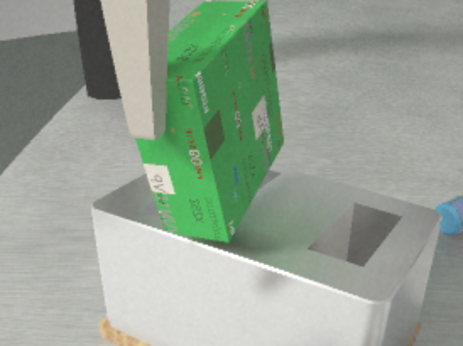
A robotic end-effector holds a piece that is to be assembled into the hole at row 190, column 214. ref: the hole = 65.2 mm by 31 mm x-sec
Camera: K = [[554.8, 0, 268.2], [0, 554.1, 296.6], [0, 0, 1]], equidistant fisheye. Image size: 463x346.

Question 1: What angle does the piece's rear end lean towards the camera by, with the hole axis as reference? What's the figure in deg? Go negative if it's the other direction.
14
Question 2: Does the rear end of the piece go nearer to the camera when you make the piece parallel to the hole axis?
No
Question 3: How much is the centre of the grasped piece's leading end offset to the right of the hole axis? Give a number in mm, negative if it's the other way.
5.8
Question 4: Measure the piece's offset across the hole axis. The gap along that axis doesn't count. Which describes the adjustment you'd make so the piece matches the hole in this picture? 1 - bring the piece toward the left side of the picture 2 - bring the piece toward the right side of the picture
1
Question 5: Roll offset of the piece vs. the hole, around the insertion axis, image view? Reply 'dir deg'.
ccw 9
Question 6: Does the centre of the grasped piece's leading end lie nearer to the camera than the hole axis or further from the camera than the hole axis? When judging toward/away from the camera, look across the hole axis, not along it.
Nearer
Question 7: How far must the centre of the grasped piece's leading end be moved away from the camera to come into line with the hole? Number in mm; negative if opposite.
26.1
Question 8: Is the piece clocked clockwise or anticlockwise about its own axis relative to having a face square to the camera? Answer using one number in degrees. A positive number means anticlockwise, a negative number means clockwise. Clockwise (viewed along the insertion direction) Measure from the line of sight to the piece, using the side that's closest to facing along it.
-30
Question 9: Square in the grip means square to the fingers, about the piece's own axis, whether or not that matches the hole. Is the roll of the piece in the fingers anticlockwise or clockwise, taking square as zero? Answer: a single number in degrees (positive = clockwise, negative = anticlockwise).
0
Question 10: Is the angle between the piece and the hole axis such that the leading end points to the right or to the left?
Right
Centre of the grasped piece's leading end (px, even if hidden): x=229, y=184
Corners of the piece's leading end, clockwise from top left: x=229, y=138, x=283, y=144, x=228, y=242, x=167, y=232
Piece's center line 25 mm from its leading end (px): x=217, y=129
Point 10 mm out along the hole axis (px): x=214, y=168
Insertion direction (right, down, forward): [-0.04, 0.81, 0.59]
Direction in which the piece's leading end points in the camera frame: [0.11, 0.63, 0.77]
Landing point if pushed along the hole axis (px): x=228, y=218
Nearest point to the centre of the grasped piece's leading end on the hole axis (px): x=214, y=158
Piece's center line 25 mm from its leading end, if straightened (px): x=229, y=121
